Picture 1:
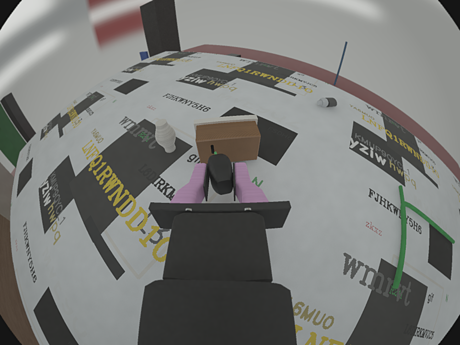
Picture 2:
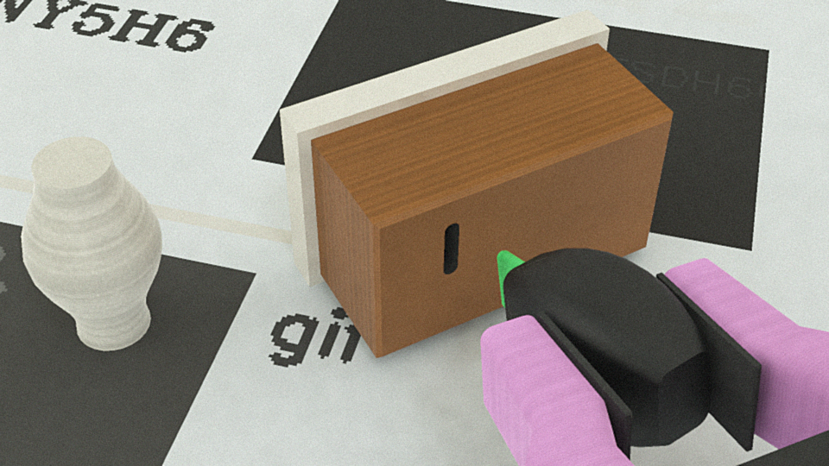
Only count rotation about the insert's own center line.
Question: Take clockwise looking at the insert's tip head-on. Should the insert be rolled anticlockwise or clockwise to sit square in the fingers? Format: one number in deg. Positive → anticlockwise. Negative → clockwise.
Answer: 3
